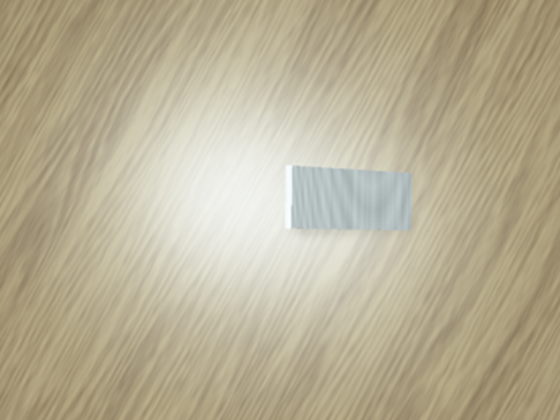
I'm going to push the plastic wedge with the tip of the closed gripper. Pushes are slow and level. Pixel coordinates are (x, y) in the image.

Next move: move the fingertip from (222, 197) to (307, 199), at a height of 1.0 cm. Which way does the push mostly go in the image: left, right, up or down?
right

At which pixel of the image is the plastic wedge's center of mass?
(333, 199)

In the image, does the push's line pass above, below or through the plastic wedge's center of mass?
Through it

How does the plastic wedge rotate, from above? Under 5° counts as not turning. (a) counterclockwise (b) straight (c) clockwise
b
